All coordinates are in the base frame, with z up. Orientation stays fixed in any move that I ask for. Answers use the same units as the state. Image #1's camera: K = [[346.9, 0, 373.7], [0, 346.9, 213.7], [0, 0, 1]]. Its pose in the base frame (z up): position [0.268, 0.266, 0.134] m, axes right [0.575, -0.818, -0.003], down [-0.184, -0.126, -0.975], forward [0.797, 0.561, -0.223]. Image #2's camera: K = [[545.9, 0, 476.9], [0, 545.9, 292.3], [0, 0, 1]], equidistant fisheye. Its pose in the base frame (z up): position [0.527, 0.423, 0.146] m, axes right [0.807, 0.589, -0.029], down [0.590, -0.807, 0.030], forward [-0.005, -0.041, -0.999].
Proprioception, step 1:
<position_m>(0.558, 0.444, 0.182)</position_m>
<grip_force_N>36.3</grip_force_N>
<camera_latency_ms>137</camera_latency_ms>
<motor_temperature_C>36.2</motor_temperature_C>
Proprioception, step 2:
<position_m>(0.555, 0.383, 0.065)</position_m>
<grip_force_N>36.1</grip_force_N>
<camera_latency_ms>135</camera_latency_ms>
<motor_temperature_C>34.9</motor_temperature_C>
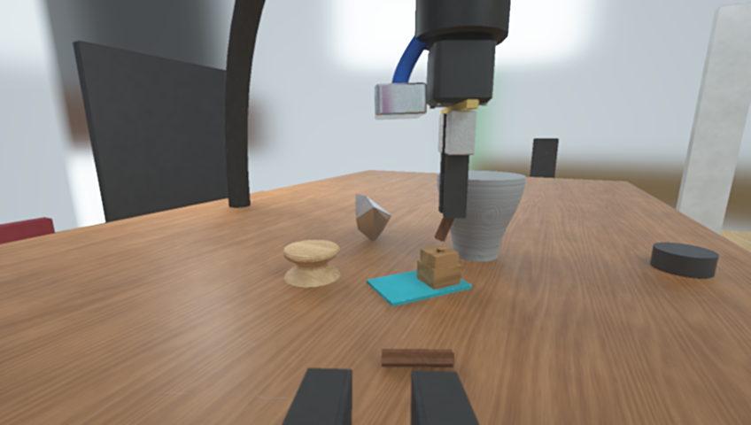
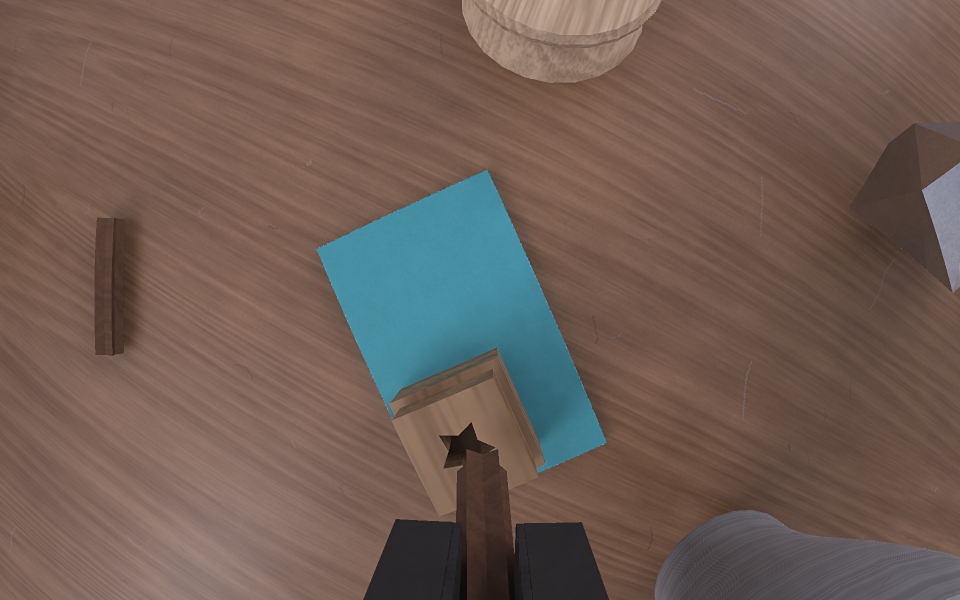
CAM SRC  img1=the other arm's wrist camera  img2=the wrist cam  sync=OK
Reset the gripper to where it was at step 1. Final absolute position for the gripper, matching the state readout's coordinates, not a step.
(0.558, 0.444, 0.182)
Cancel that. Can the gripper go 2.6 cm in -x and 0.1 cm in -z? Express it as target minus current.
(-0.026, 0.000, -0.001)
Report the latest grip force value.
36.1 N
